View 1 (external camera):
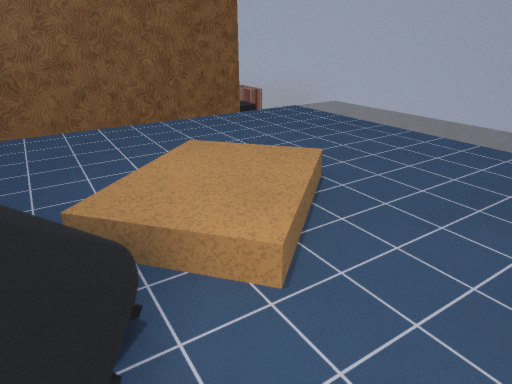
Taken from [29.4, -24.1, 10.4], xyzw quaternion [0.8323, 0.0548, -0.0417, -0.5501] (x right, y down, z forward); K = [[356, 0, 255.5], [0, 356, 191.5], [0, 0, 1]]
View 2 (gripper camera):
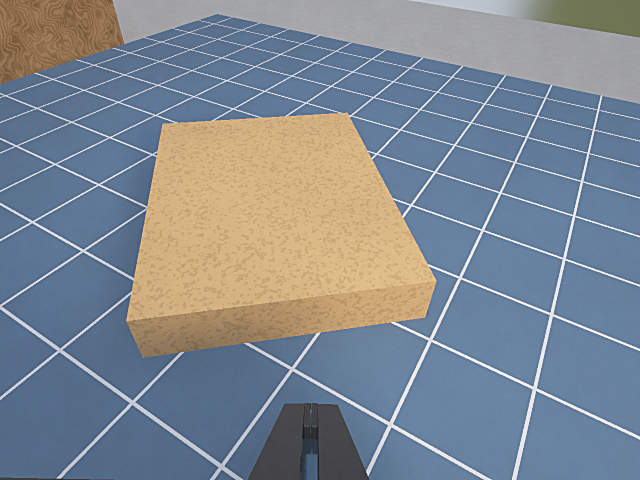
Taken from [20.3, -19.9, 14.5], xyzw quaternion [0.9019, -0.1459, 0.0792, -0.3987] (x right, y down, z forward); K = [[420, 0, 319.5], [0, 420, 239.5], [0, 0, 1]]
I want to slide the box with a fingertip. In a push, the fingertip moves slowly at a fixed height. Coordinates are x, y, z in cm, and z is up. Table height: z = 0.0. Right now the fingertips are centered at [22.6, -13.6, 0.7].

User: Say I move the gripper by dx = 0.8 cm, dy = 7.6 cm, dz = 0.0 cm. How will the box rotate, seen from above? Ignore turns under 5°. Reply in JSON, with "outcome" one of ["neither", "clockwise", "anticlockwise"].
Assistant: {"outcome": "neither"}
